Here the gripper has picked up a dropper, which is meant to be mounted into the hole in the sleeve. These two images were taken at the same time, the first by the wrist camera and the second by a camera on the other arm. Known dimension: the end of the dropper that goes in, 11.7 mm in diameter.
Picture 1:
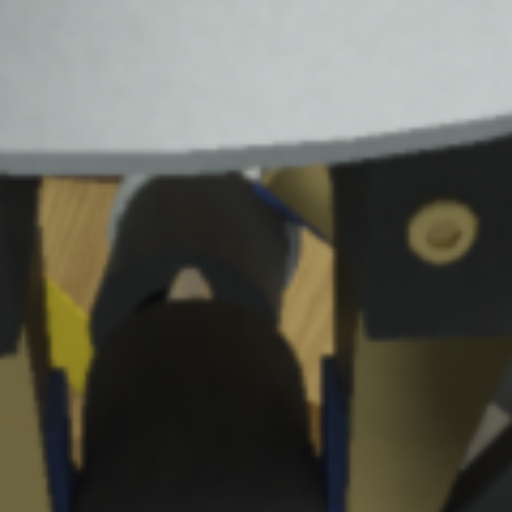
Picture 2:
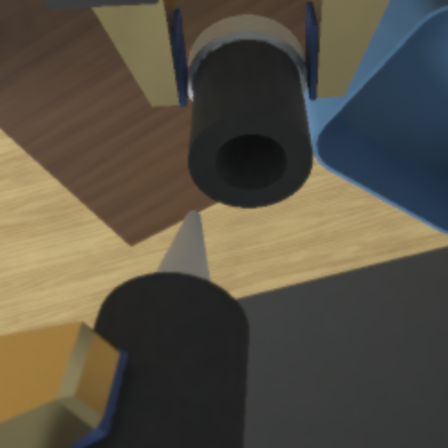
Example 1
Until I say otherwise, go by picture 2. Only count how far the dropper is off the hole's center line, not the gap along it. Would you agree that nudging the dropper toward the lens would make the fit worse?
No
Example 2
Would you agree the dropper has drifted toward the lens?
No
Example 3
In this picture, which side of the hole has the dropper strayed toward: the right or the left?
It has strayed toward the left.
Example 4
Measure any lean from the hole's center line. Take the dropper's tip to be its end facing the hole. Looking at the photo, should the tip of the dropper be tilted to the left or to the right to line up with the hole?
To the left.
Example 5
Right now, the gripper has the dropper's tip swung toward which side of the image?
Right
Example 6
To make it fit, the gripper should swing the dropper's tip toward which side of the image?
Left
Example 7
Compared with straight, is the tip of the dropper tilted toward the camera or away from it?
The tip is tilted 6° away from the camera.
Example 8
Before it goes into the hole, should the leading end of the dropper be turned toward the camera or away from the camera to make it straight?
toward
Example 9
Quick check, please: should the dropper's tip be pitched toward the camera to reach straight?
Yes
